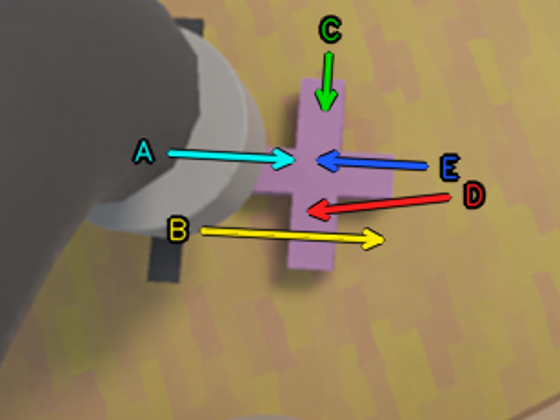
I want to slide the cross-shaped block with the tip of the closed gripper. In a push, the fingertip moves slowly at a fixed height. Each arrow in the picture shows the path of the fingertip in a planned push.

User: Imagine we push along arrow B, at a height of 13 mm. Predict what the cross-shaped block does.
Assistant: It slides, and turns counterclockwise by about 50° (seen from above).
